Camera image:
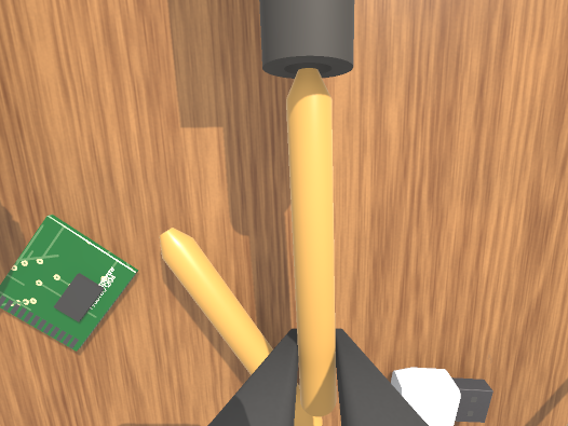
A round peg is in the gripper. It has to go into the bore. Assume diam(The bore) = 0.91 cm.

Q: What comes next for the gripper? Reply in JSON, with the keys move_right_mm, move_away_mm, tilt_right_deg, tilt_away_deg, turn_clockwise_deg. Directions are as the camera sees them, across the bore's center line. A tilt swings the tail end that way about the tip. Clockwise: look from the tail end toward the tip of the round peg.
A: {"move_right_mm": 0.0, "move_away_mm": 0.0, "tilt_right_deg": -1, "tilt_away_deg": -1, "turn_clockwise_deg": 0}
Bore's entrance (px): (307, 69)
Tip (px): (307, 70)
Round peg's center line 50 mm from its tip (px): (315, 306)
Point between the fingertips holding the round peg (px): (316, 335)
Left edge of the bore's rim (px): (283, 69)
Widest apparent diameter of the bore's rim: 48 px
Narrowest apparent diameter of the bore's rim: 12 px
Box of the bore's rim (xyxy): [283, 62, 332, 74]
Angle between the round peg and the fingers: 91 degrees
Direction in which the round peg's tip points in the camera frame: [-0.03, -0.98, -0.21]
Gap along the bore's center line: 0.0002 m
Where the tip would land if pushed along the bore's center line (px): (307, 69)
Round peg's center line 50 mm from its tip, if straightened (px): (311, 309)
